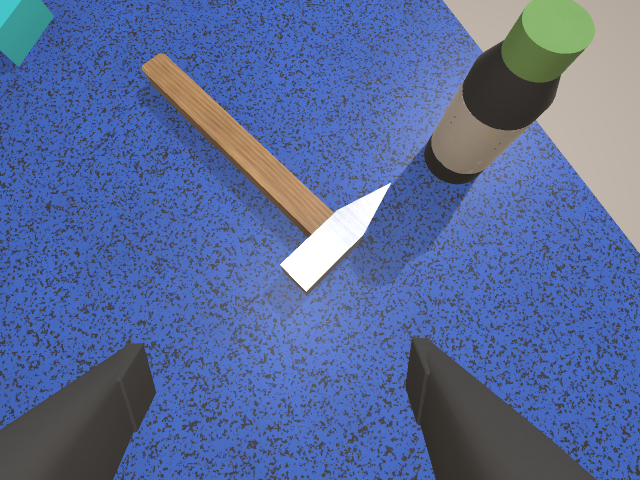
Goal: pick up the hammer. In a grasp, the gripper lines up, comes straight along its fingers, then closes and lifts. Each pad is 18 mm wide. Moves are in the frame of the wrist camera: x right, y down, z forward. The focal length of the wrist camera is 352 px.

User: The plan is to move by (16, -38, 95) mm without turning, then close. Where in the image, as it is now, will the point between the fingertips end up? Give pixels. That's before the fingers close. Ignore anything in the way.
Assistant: (326, 241)

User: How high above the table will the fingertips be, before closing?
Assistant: 12 mm

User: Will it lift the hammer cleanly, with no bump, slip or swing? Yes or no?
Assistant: Yes
